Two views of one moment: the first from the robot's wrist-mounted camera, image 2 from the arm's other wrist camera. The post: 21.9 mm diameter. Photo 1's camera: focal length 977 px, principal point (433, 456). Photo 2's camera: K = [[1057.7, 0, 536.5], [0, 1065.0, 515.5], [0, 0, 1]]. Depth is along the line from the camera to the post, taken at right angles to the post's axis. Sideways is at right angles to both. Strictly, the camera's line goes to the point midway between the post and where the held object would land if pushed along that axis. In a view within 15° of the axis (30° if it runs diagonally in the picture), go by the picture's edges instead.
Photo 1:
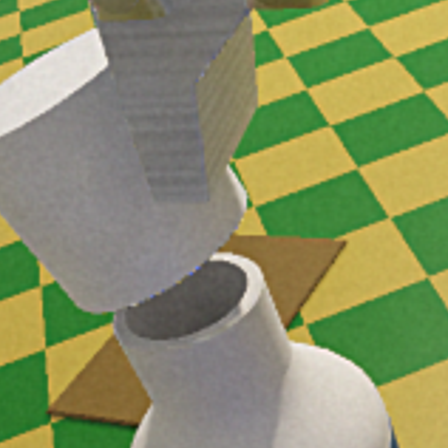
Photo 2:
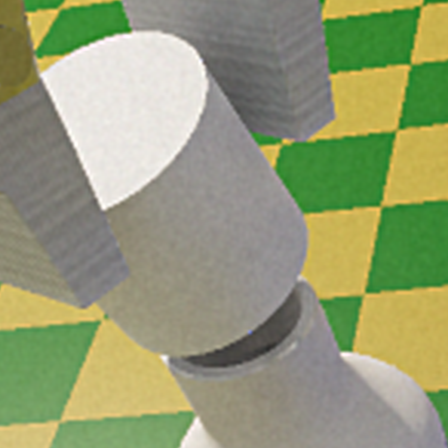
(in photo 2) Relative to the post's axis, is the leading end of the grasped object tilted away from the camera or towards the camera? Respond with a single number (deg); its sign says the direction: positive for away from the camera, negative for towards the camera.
7
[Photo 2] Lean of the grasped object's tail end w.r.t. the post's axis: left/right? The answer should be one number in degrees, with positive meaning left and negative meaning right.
10
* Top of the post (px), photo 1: (186, 298)
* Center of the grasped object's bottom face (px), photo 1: (161, 247)
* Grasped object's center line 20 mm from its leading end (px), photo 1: (63, 114)
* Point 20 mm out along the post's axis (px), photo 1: (124, 170)
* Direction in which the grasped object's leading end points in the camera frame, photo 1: [0.41, 0.66, 0.63]
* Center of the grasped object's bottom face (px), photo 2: (212, 268)
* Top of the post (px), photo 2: (237, 319)
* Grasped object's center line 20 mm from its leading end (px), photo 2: (116, 152)
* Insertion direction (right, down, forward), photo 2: [0.15, 0.60, 0.78]
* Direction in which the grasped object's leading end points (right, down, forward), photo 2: [0.26, 0.43, 0.87]
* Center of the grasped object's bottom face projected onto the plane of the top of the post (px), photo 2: (237, 319)
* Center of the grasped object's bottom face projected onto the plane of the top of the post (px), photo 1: (186, 298)
